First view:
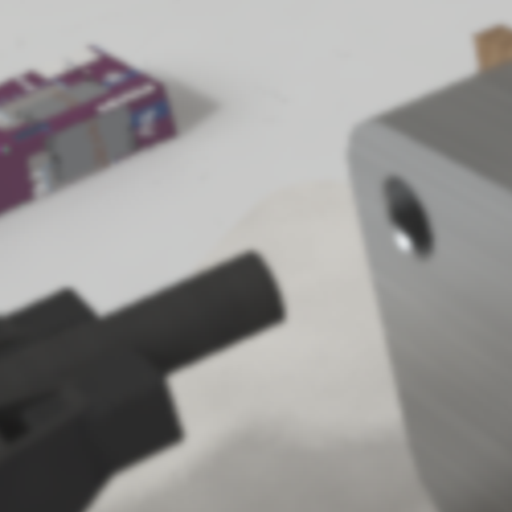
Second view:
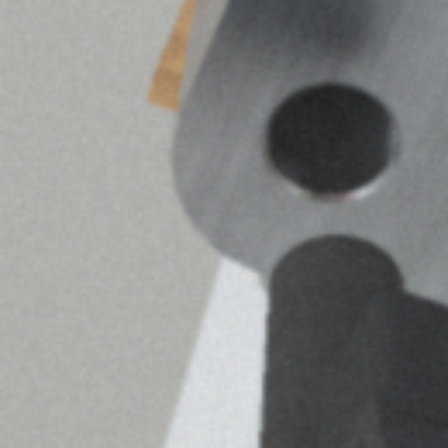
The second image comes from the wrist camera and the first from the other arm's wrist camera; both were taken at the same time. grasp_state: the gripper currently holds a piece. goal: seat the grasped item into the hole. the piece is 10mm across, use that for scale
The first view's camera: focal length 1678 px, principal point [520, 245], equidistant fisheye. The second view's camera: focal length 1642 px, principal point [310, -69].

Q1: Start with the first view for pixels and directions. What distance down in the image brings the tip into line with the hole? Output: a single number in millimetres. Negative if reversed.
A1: -0.3
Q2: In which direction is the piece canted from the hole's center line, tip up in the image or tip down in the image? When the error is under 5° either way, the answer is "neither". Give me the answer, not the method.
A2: neither
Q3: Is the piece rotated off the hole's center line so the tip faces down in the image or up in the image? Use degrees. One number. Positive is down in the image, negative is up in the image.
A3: 0
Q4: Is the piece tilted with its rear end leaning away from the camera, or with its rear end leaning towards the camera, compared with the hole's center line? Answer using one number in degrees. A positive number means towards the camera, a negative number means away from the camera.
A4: 0
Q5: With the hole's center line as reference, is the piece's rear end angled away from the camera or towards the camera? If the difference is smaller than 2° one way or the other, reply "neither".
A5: neither
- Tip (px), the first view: [266, 286]
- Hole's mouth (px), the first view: [407, 218]
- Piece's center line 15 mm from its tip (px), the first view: [157, 336]
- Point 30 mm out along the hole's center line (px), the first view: [200, 314]
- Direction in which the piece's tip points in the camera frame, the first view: [0.81, -0.38, 0.44]
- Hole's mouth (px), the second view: [331, 143]
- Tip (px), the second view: [336, 291]
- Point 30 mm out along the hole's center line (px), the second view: [334, 374]
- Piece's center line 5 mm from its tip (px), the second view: [336, 335]
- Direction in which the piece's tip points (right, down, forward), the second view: [0.01, -0.41, 0.91]
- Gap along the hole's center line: 20.9 mm
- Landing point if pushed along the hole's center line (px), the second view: [334, 141]
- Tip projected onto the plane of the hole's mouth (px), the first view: [409, 220]
